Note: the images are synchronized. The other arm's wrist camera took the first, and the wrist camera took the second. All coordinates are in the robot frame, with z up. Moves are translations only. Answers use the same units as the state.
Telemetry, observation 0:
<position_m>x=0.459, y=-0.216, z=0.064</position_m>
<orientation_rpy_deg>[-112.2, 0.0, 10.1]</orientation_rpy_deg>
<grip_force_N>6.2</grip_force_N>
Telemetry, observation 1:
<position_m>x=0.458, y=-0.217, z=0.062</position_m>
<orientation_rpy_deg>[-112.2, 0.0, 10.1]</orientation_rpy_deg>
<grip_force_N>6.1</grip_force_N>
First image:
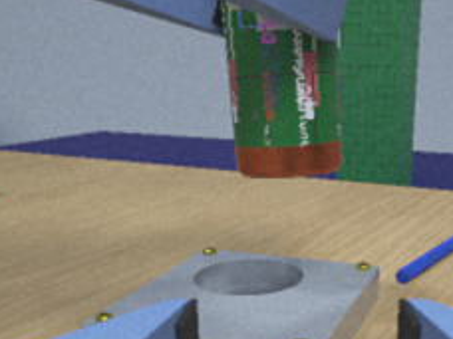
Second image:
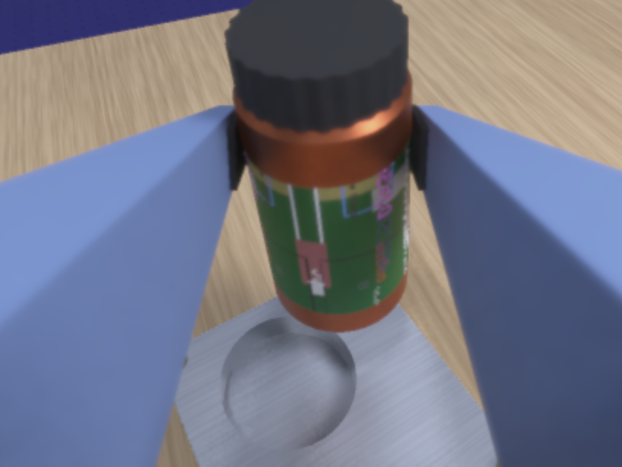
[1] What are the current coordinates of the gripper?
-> x=0.458, y=-0.217, z=0.062
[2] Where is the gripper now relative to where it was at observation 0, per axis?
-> x=-0.001, y=-0.001, z=-0.002
